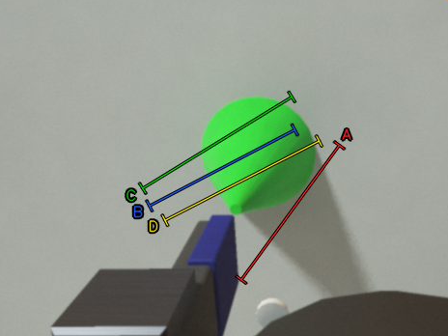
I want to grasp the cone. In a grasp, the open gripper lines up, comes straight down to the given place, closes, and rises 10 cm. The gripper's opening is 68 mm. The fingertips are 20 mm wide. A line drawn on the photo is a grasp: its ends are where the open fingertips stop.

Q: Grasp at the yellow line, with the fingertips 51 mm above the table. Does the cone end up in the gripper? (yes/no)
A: yes
